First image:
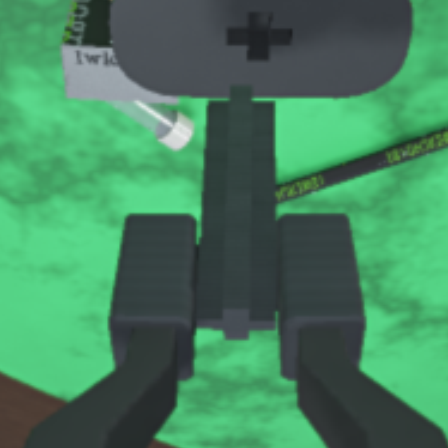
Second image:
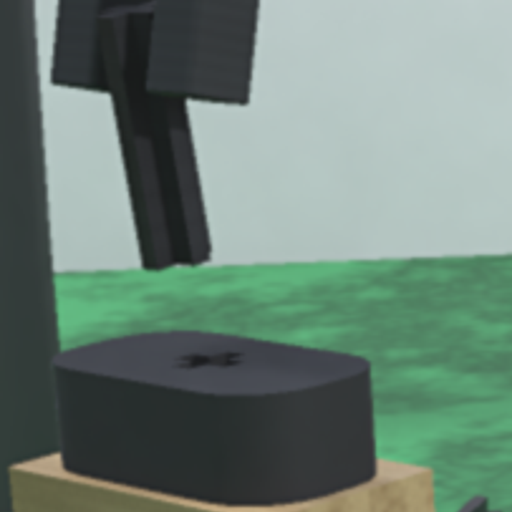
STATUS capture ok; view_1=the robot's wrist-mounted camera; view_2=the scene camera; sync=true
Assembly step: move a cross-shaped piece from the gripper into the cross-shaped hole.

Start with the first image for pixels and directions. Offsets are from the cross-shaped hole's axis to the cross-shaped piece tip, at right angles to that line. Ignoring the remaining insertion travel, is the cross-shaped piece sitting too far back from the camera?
Yes.
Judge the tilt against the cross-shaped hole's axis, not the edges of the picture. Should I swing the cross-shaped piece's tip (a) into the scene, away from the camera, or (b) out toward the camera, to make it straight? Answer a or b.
a
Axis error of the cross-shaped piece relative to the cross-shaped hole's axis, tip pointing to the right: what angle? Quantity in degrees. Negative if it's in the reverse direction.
+1
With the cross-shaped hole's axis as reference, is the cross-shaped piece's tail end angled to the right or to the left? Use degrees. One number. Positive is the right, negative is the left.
-1
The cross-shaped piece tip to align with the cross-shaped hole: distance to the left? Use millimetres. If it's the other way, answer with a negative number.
-3.4
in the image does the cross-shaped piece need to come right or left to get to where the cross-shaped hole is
right
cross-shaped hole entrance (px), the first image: (259, 36)
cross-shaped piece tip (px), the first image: (241, 106)
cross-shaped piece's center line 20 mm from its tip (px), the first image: (238, 206)
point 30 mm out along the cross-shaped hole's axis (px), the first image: (262, 160)
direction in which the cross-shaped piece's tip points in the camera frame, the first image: [0.02, -0.77, 0.64]
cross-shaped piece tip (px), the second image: (177, 261)
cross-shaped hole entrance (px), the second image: (208, 360)
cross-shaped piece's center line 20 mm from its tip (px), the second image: (155, 138)
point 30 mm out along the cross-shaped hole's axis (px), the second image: (193, 175)
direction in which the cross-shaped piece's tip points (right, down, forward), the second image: [0.11, 0.93, 0.34]
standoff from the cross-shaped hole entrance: 16.3 mm
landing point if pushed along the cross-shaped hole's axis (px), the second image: (186, 360)
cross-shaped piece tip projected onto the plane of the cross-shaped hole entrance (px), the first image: (241, 44)
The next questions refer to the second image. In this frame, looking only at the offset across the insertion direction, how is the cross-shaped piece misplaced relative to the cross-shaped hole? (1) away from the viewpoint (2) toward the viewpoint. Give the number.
1
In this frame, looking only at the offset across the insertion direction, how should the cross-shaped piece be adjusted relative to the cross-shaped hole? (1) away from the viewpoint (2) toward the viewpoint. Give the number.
2
